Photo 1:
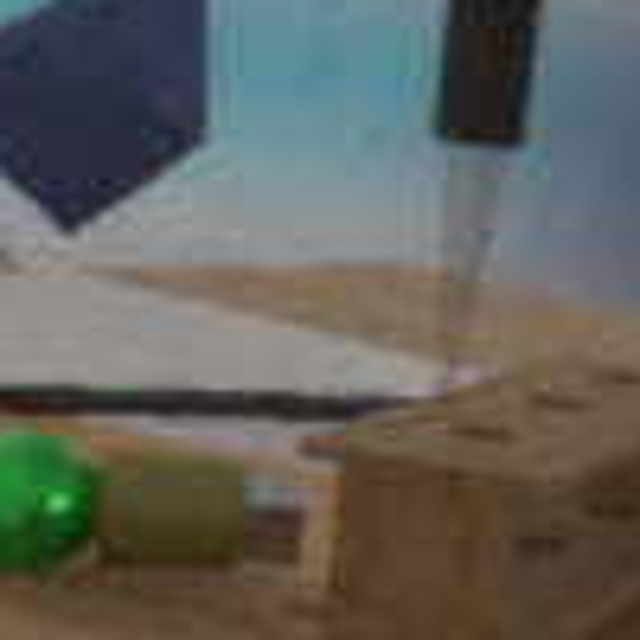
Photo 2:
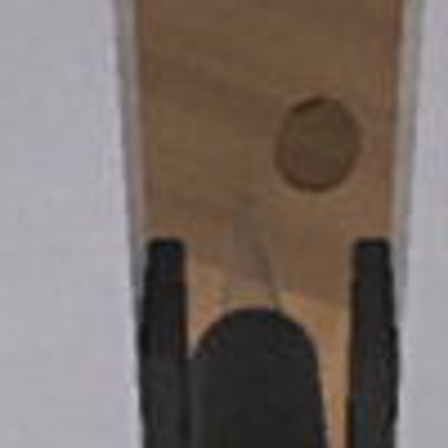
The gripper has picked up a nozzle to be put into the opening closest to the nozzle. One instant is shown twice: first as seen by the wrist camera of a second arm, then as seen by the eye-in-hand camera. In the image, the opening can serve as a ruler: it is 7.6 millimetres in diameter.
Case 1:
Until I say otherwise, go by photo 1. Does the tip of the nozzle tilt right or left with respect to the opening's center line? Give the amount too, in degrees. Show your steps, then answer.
Tip at [442, 415]
30 mm back along its center line: [478, 128]
If it were straight, that would be at [470, 128]
The difference has a component of 8.7 px right
At about 9.54 px/mm, that's 8.7 / 9.54 = 0.9 mm
Its tail end leans asin(0.9 / 30) = 2° that way, so its tip points left
So: 2° left
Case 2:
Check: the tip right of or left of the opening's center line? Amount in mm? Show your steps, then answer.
Tip at [442, 415], opening at [481, 432]
Gap along the axis ≈ 0.2 mm
Pushed straight in, it lands at [442, 417]
Its miss has a component of 40.3 px left
Scale that way ≈ 9.72 px/mm
Offset = 40.3 / 9.72 = 4.1 mm
So: 4.1 mm left
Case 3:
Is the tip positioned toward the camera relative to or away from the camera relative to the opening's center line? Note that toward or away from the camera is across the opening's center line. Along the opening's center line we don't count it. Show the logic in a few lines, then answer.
Photo 1: tip at [442, 415], opening at [481, 432]
Photo 2: tip at [243, 203], opening at [317, 146]
Let g be the gap along the axis, d the offset away from photo 1's camera, and s the offset to the right in photo 1
s ≈ -4.2 mm
In photo 1 it looks 1.3 mm out along the axis: 0.98 g + 0.17 d = 1.3
In photo 2 it looks -7.4 mm across the axis (right is positive): -0.96 d + 0.29 s = -7.4
Solving: g = 0.2 mm, d = 6.4 mm
So: away
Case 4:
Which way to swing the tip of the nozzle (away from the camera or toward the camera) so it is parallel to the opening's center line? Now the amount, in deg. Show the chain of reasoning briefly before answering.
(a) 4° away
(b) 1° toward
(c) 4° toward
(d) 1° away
If it were straight, the nozzle would be seen about 80° from end-on
It's seen about 84° from end-on
Its tail end leans 84 - 80 = 4° away from the camera, so its tip points toward the camera
So: a
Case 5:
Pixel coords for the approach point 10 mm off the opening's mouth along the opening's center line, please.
[490, 334]
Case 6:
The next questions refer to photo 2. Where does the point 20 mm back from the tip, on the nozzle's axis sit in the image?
[250, 316]
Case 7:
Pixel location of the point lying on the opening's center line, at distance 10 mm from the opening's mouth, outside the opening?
[332, 203]
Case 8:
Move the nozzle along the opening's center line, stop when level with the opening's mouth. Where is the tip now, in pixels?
[242, 202]
